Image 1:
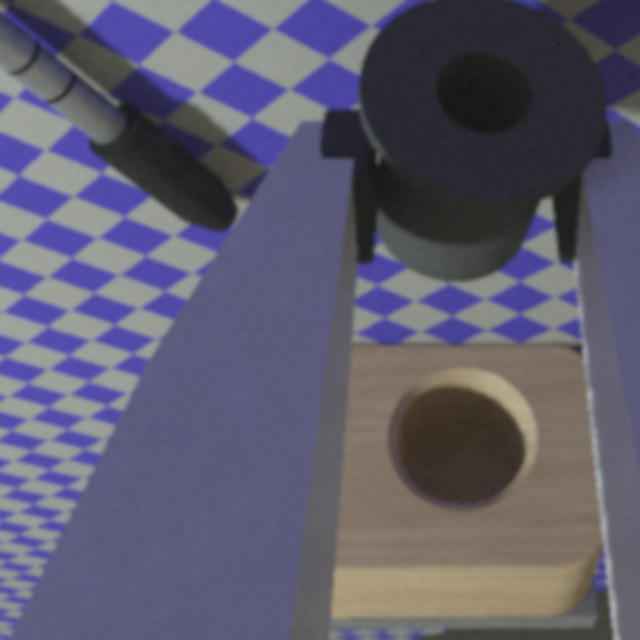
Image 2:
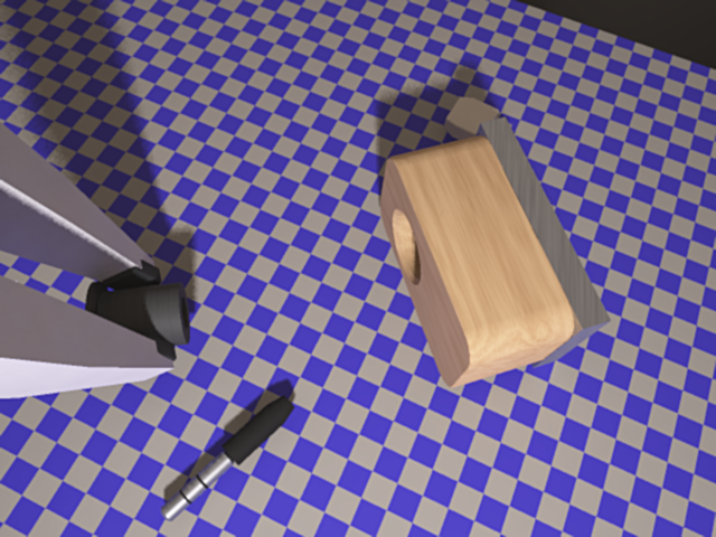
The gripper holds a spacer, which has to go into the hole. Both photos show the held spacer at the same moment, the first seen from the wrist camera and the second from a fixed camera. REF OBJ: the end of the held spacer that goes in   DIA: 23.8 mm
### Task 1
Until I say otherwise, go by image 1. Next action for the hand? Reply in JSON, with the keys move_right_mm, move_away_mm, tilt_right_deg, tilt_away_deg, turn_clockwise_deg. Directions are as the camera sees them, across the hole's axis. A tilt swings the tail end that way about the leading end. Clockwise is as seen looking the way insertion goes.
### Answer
{"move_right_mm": 2.5, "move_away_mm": -0.3, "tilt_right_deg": -8, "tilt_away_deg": 2, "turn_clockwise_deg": 0}

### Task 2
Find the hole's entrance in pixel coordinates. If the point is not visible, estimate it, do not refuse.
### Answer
(462, 436)

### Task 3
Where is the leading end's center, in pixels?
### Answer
(451, 210)

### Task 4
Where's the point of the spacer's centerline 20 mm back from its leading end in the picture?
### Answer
(471, 138)

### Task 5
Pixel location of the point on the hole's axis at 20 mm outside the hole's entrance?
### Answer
(463, 400)

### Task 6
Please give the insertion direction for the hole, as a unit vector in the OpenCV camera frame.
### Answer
[-0.02, 0.54, 0.84]

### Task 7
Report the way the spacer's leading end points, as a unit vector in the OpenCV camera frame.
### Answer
[-0.15, 0.50, 0.85]

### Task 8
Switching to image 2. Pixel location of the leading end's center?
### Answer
(184, 313)

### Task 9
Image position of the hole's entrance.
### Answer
(406, 247)

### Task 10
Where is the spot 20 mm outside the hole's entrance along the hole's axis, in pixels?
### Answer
(359, 259)

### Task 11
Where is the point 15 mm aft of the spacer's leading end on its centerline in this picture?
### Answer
(144, 318)

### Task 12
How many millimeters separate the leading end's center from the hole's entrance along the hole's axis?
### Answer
91 mm

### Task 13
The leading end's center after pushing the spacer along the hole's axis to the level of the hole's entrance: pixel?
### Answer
(408, 252)

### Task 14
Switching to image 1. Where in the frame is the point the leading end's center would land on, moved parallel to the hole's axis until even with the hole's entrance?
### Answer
(450, 435)
